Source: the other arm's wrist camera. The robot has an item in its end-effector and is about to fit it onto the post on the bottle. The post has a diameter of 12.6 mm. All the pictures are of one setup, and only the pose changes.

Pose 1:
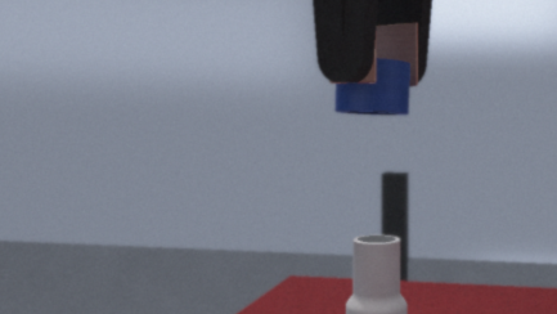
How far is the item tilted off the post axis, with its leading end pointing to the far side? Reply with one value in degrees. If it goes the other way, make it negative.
-3

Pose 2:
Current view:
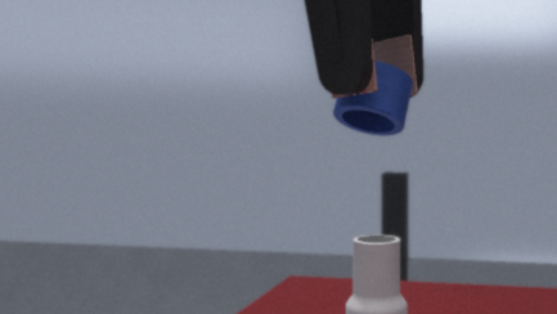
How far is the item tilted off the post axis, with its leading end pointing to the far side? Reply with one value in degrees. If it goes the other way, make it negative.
-22

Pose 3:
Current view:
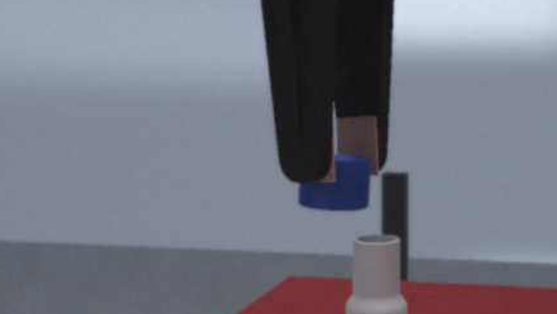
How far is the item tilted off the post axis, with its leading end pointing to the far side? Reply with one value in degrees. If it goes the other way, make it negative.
+2

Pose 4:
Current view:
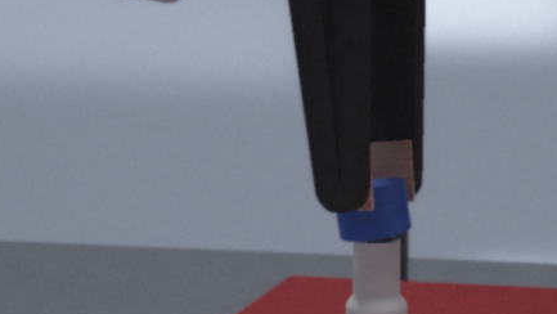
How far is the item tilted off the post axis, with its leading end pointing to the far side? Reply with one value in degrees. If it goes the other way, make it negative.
+1

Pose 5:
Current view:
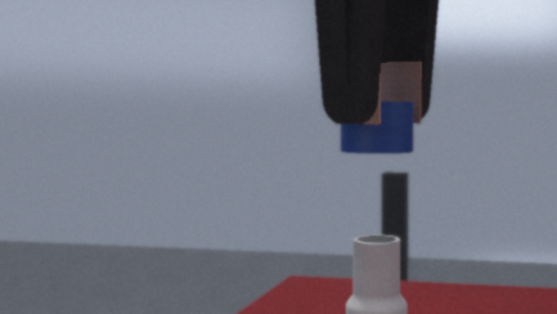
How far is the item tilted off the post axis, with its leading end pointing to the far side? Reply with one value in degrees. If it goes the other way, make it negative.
0

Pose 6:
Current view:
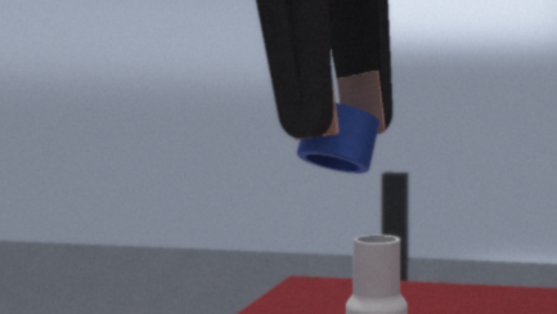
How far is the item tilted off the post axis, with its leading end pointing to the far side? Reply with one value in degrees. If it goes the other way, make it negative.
-17

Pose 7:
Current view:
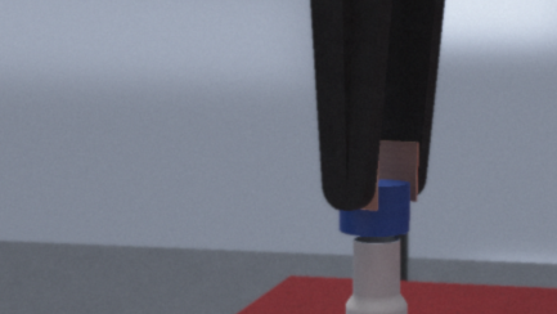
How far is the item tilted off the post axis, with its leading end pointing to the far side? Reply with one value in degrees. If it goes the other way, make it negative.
0

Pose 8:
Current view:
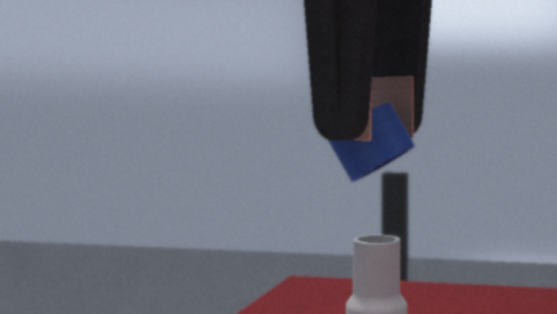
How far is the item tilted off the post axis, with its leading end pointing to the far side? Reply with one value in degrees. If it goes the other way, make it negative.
-8
